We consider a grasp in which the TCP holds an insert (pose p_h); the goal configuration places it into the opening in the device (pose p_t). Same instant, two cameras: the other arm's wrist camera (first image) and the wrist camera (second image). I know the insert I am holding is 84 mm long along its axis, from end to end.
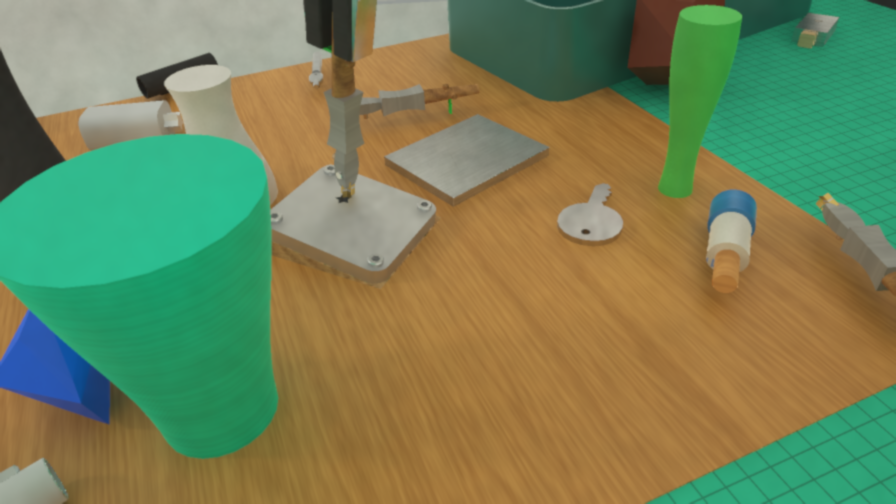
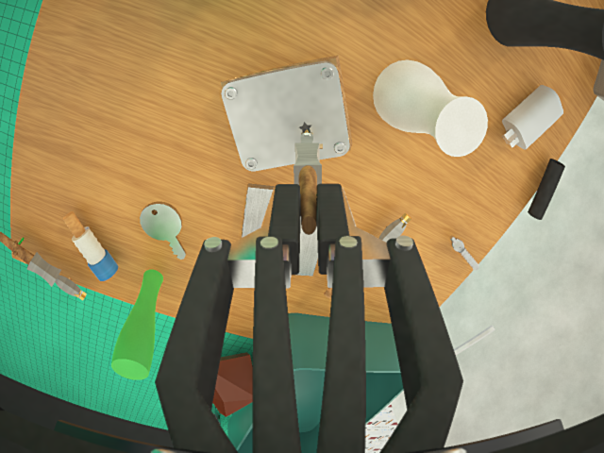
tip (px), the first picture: (347, 194)
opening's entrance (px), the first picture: (343, 199)
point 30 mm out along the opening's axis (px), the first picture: (341, 141)
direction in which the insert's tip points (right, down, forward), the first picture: [-0.07, 0.74, 0.67]
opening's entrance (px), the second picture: (305, 128)
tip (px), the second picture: (306, 134)
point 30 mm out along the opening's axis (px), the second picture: (305, 150)
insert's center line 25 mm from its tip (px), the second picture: (307, 152)
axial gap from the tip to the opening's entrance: 0.2 mm
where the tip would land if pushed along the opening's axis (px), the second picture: (306, 134)
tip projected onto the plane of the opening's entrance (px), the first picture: (347, 194)
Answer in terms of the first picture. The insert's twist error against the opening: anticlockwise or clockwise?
The twist error is clockwise.
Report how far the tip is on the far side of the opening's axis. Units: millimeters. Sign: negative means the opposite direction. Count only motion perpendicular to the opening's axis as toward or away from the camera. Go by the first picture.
2.9
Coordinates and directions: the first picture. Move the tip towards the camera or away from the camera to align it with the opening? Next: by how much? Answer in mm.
2.9 mm towards
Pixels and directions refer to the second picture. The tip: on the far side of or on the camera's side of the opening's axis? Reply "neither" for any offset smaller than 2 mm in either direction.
far side
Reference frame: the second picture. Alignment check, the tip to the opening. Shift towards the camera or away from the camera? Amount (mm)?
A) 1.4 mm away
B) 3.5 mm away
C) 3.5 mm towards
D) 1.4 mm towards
C
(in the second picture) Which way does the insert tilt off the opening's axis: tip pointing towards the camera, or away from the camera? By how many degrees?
0 degrees
